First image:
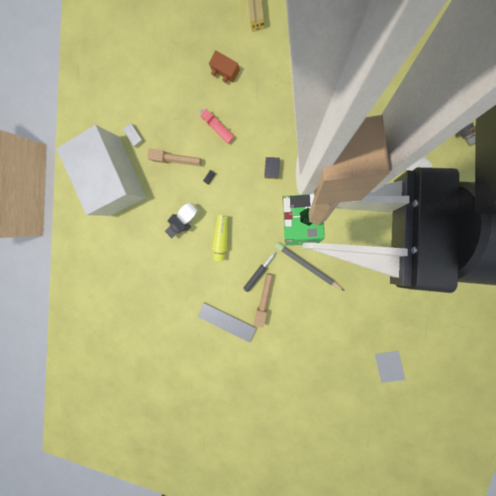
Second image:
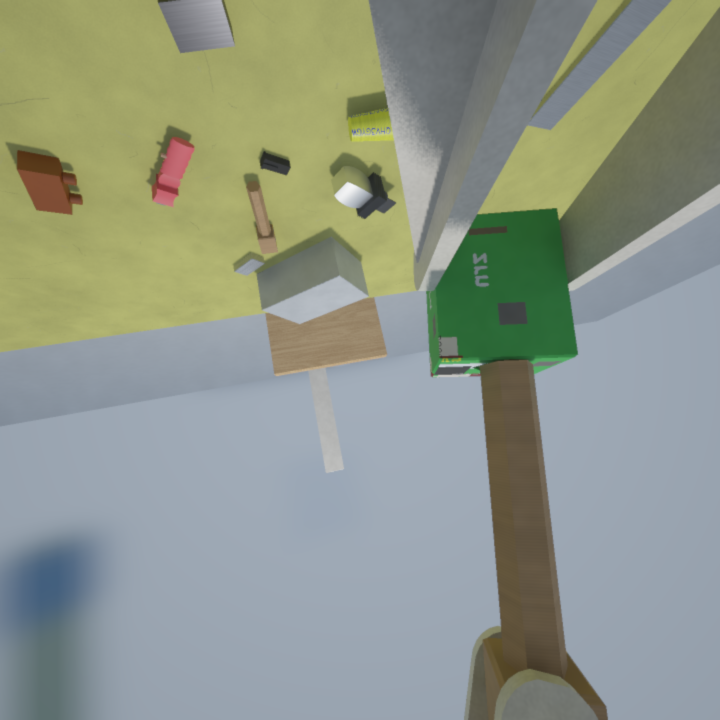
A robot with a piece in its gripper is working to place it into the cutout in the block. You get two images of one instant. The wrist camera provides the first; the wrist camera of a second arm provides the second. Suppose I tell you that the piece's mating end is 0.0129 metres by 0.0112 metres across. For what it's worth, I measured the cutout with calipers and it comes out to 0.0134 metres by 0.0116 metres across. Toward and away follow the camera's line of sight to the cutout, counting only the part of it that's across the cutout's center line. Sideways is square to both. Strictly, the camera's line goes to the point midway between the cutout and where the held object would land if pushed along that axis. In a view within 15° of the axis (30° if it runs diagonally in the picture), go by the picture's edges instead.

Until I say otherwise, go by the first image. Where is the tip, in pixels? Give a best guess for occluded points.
[317, 216]

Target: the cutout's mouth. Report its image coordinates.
[308, 216]

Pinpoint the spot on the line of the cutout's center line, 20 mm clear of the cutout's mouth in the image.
[311, 209]

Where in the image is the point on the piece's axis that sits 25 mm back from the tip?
[322, 207]

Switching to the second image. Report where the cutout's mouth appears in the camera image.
[497, 366]

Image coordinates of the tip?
[506, 364]

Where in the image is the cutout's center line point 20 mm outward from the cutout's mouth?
[504, 442]

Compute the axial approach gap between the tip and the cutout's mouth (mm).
0.7 mm

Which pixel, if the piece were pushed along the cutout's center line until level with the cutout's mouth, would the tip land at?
[505, 362]

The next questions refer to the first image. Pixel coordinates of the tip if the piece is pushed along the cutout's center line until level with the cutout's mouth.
[317, 216]

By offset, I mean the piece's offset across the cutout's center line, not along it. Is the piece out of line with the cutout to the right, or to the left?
right

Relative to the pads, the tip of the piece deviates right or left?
right
